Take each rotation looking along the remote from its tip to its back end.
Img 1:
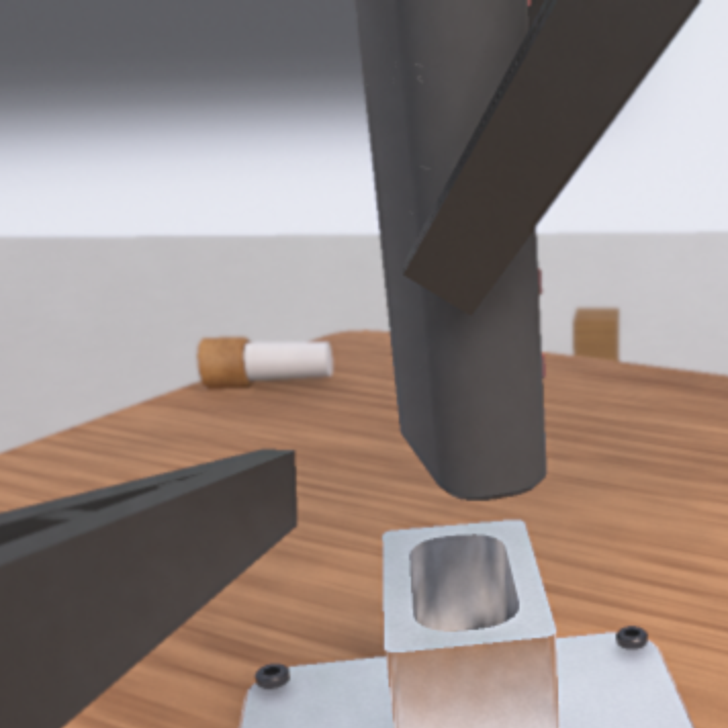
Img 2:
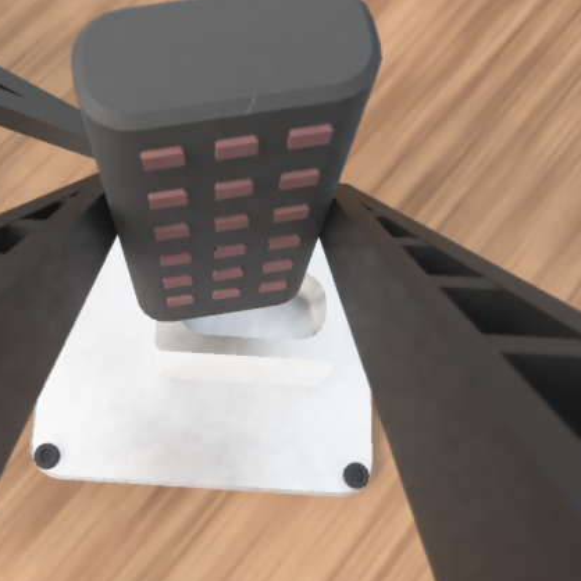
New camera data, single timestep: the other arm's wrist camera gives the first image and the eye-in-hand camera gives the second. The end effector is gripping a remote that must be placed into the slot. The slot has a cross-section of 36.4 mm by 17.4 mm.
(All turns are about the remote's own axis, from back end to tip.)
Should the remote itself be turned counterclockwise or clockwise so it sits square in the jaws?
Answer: Counterclockwise
